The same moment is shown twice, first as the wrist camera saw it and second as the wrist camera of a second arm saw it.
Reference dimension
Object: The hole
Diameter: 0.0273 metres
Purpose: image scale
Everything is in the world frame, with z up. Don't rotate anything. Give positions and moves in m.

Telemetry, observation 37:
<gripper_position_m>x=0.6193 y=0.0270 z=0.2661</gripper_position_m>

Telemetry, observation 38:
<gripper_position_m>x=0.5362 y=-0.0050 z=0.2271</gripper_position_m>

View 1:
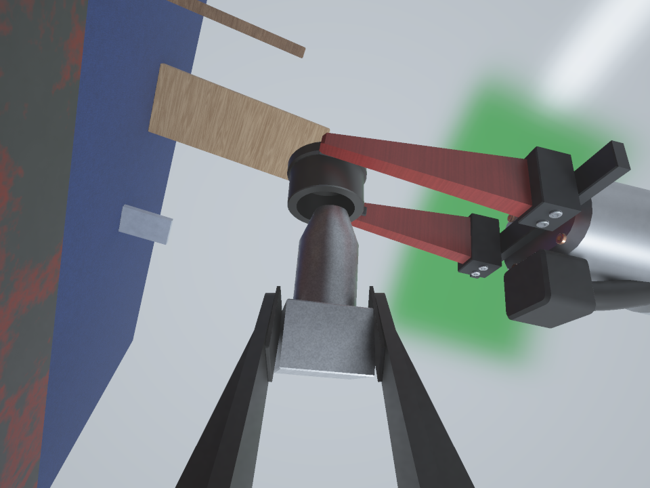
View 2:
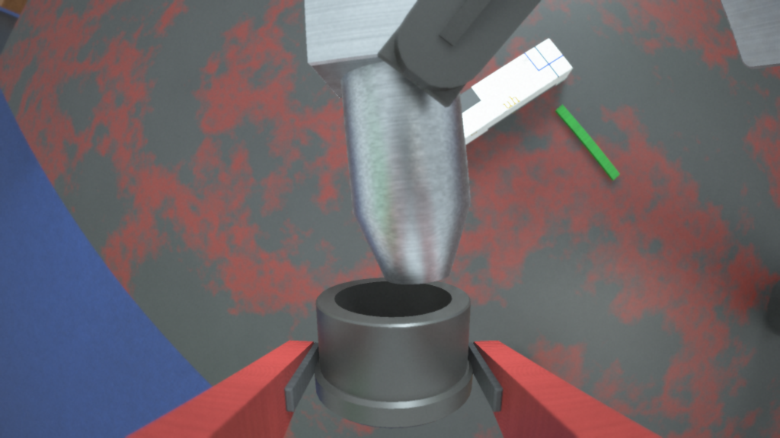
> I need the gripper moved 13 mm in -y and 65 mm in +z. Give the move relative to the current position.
x=0.0000 y=-0.0130 z=0.0650
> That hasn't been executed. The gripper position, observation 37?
x=0.6193 y=0.0270 z=0.2661
